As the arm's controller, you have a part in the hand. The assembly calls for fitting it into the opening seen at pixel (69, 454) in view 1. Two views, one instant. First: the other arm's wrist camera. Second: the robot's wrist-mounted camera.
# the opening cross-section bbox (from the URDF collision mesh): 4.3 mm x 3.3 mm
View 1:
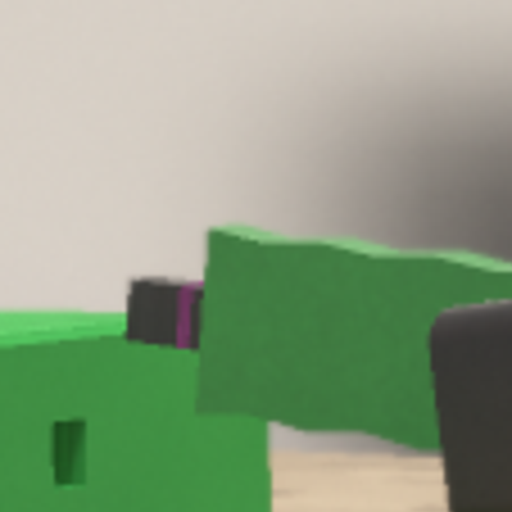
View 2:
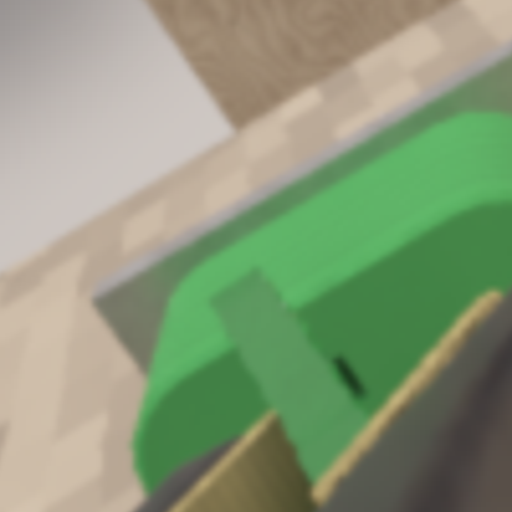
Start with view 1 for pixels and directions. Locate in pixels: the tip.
(137, 307)
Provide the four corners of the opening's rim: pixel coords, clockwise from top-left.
(51, 422), (85, 418), (87, 485), (53, 491)
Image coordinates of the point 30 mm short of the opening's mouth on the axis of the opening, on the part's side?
(471, 480)
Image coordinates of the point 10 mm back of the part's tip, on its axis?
(283, 328)
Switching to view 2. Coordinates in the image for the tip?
(262, 319)
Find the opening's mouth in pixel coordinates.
(338, 387)
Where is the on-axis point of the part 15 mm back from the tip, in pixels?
(302, 381)
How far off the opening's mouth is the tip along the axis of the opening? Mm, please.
6.2 mm
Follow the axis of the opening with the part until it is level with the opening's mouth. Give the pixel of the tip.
(265, 295)
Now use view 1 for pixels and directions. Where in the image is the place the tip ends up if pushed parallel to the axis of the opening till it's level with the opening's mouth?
(60, 305)
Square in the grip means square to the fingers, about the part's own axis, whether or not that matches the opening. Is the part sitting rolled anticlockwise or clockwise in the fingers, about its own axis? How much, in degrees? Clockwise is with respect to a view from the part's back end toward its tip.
4° clockwise
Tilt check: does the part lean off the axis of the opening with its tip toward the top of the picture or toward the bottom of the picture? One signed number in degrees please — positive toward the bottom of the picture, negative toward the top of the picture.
-5
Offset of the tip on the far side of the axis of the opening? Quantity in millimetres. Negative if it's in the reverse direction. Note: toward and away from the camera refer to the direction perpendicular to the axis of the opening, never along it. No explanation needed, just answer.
-1.5
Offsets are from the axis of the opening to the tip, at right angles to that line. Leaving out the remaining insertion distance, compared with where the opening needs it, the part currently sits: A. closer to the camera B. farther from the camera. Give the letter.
A
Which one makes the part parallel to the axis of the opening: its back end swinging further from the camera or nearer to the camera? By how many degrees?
11° nearer
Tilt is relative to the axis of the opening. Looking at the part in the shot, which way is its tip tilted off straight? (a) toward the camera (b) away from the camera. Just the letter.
a
